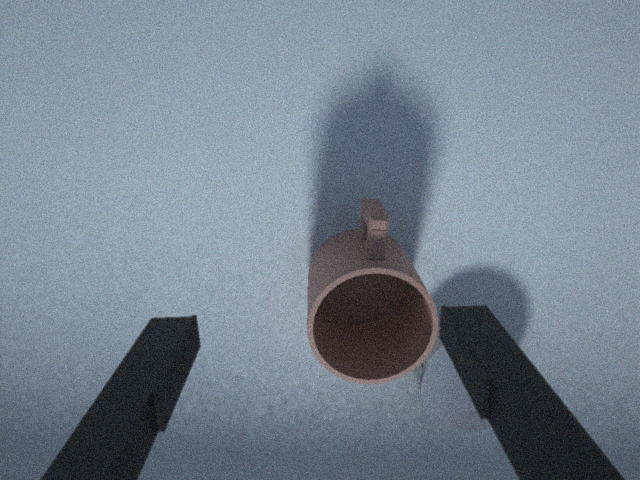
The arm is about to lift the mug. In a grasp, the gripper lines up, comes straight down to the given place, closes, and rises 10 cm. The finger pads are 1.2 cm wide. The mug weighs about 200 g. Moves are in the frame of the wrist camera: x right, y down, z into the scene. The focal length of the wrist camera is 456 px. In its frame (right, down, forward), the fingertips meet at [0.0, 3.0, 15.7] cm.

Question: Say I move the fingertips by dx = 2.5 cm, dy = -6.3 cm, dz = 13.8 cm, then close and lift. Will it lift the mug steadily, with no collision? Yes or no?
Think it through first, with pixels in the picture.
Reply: Open fingertips: [294, 190] and [422, 186]
Their height above the table: 3.6 cm
Way in: clear.
Between the pads: nothing. They close 0.5 cm to the side of it.
Answer: No

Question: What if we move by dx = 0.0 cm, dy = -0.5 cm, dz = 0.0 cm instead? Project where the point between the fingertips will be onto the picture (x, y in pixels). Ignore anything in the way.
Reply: [319, 312]
